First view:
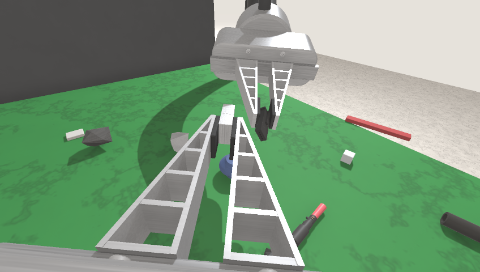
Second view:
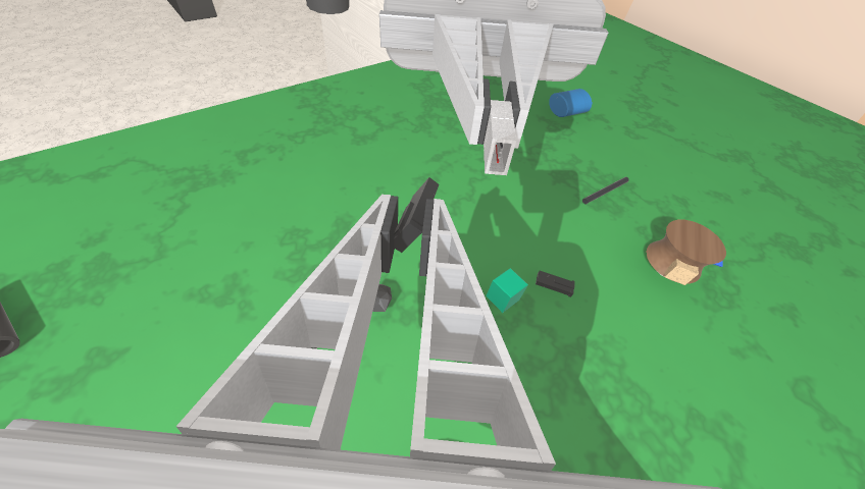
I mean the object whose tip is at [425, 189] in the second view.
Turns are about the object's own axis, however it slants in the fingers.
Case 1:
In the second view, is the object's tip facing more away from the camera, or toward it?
Away
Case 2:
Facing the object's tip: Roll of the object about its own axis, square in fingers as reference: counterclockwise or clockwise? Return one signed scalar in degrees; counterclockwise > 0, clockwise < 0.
31
